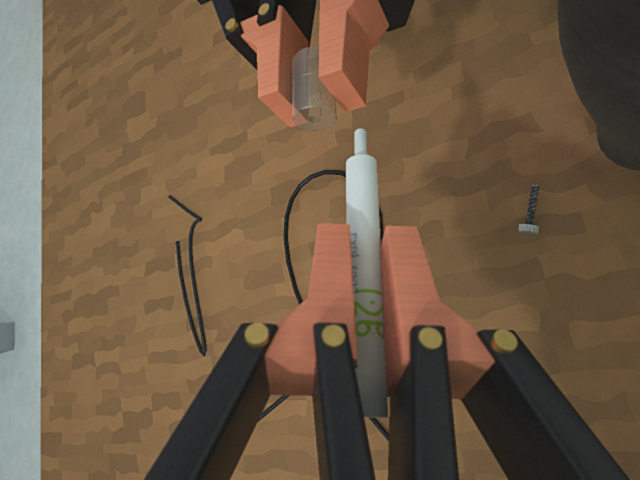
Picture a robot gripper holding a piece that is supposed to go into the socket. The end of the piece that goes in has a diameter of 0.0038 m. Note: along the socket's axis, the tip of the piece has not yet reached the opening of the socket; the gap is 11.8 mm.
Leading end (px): (360, 131)
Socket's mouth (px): (314, 119)
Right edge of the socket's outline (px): (321, 119)
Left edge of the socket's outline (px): (308, 119)
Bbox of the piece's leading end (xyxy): [355, 128, 365, 135]
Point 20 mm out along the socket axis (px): (316, 172)
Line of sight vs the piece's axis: 51°
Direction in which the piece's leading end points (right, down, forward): [0.02, -0.91, 0.40]
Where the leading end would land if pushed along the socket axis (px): (358, 99)
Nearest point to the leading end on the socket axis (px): (315, 150)
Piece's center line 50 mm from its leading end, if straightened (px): (370, 291)
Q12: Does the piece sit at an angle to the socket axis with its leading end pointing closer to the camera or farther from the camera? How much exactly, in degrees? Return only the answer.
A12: Farther, 7°
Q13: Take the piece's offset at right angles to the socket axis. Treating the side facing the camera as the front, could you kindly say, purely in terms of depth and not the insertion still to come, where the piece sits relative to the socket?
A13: In front of it
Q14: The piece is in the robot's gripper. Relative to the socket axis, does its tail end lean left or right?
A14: Left
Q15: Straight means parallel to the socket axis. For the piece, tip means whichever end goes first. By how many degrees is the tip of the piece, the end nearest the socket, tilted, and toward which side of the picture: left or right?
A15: 2° to the right
